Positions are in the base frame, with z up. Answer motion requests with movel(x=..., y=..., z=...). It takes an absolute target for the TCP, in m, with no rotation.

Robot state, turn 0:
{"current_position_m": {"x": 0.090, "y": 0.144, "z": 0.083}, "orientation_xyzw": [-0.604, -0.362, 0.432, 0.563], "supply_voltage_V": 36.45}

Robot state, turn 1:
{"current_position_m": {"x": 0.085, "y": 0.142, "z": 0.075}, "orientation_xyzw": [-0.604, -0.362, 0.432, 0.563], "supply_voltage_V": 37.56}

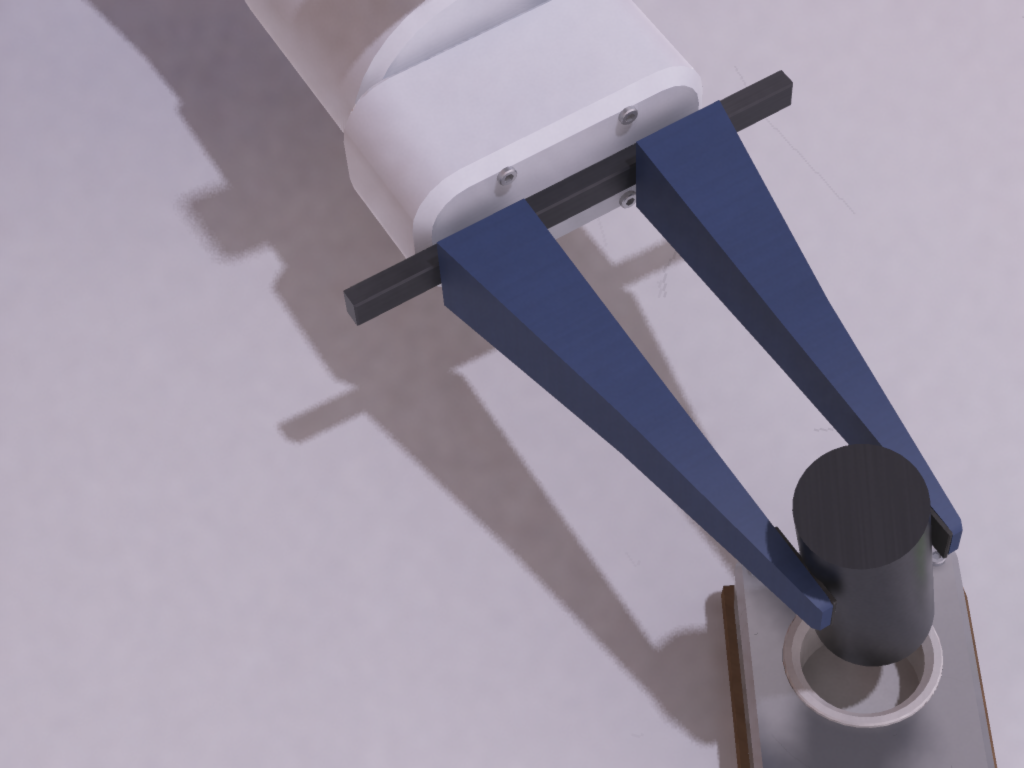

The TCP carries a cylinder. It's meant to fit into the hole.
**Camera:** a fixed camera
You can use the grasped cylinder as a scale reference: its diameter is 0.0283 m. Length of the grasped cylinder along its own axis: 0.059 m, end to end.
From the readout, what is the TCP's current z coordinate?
0.075 m
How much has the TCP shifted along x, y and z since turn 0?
{"x": -0.005, "y": -0.002, "z": -0.008}
